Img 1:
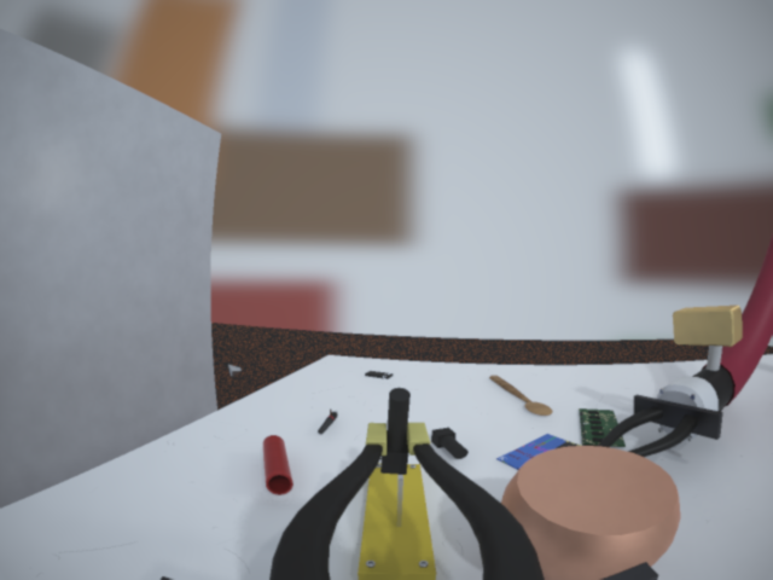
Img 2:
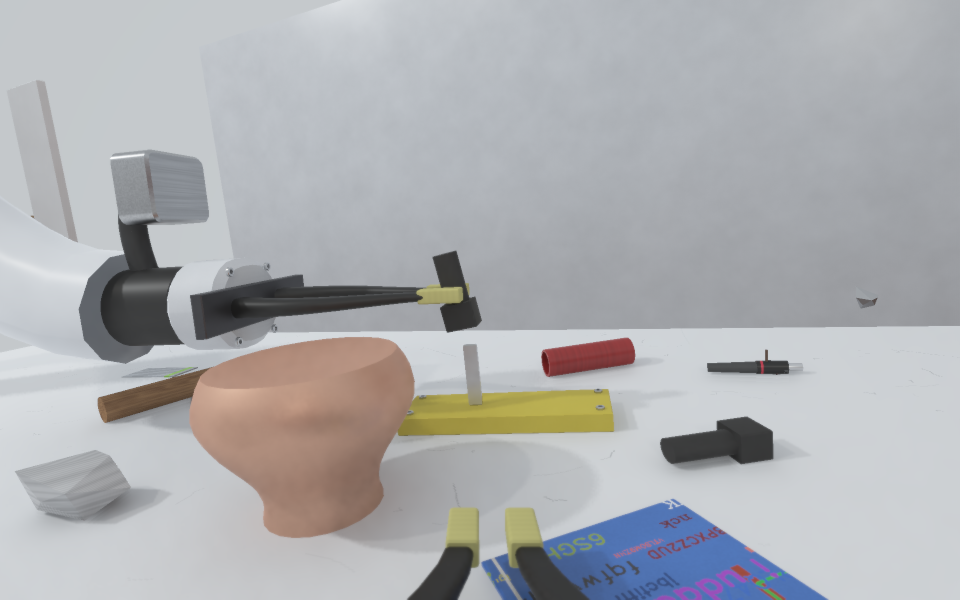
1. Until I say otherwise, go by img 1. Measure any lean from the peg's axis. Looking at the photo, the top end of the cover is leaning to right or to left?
right
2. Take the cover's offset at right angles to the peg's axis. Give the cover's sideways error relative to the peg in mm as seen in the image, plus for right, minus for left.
-3 mm
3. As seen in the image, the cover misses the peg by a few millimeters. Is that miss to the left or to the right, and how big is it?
To the left, 3 mm
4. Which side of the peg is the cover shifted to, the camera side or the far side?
The camera side, 3 mm.
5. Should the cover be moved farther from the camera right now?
Yes
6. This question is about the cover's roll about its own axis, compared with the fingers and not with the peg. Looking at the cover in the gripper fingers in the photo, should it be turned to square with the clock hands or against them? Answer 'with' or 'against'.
against
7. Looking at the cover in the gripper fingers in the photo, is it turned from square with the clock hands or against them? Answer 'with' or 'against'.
with
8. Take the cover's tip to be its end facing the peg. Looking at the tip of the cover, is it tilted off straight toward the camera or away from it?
Away
